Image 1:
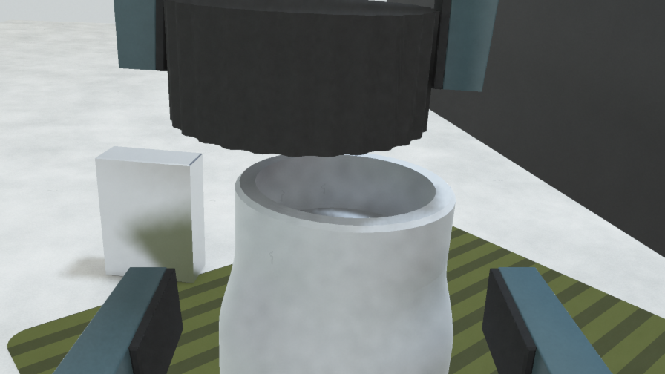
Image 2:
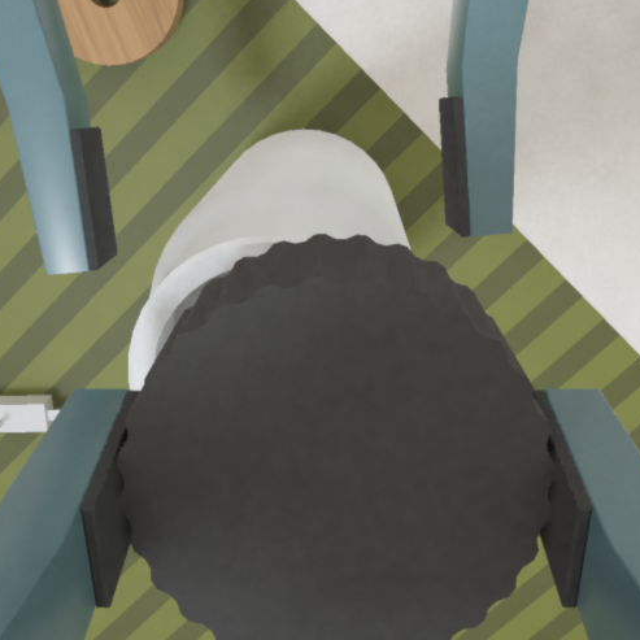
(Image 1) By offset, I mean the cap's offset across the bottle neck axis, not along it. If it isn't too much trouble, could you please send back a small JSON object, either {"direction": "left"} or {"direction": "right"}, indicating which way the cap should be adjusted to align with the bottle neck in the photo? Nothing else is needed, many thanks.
{"direction": "right"}
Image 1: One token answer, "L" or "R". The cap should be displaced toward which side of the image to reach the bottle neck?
R
